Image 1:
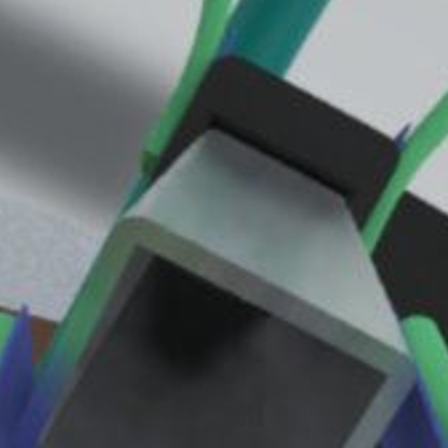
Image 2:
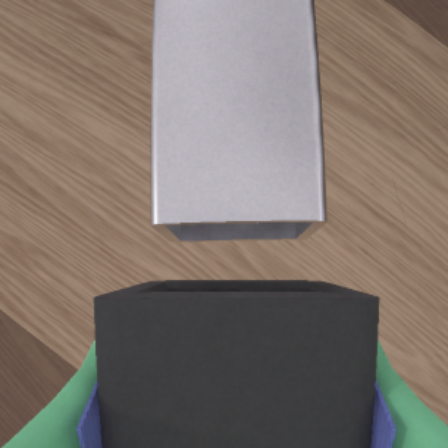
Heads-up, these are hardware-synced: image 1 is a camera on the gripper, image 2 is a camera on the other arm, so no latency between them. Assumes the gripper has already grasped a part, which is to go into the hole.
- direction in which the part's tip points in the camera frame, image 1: [0.08, -0.32, 0.94]
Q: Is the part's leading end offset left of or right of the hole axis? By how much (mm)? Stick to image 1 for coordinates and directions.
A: 0.2 mm left
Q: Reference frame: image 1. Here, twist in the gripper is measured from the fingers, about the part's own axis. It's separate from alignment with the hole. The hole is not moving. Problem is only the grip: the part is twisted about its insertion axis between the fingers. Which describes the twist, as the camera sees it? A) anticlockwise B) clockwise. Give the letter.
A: B
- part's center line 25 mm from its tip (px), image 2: [236, 110]
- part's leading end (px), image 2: [238, 232]
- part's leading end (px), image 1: [241, 231]
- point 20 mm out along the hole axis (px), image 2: [239, 182]
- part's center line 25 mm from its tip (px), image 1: [235, 260]
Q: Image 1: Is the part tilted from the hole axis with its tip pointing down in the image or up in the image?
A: up
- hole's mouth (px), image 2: [239, 285]
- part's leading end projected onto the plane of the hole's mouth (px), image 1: [242, 226]
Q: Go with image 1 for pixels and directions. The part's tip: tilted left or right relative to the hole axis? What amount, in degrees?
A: 1° right
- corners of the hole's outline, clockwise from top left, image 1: [210, 117], [350, 191], [275, 326], [138, 255]
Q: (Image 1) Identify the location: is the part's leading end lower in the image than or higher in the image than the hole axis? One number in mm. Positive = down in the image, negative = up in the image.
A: 0.6
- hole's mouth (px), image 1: [243, 223]
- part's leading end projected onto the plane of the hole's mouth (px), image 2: [238, 285]
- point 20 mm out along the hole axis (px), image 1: [241, 234]
